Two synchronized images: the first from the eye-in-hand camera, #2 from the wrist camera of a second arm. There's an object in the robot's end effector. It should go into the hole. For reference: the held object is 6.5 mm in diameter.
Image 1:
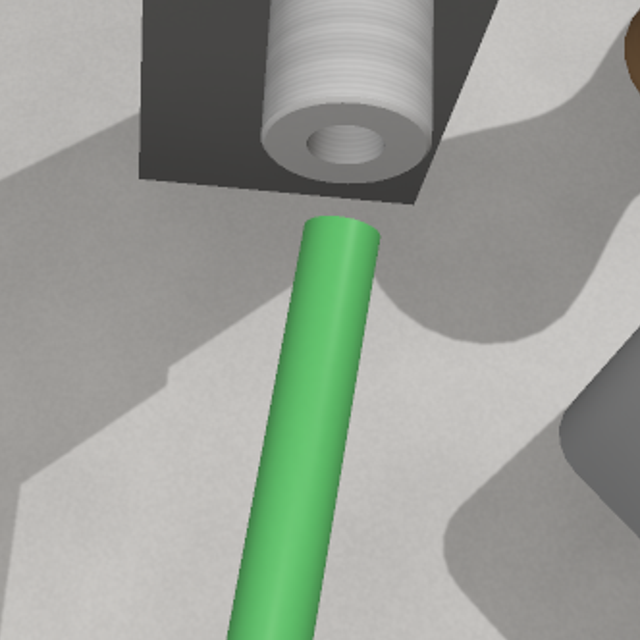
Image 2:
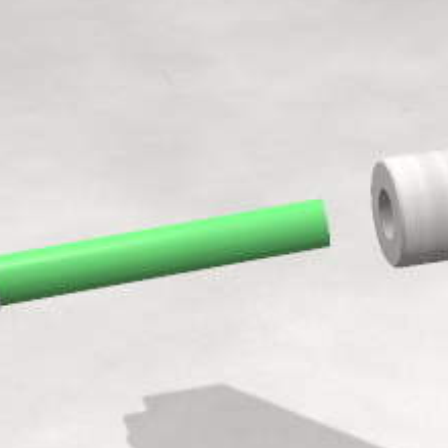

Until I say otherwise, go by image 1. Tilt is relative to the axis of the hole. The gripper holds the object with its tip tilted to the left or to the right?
The tip is tilted to the right.

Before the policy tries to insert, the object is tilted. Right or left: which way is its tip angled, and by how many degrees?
Right, 7 degrees

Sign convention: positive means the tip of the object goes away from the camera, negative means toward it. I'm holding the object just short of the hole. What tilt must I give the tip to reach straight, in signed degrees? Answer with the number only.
5

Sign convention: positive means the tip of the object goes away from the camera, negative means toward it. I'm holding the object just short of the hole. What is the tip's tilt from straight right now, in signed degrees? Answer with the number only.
-5

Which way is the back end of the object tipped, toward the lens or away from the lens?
Away from the lens
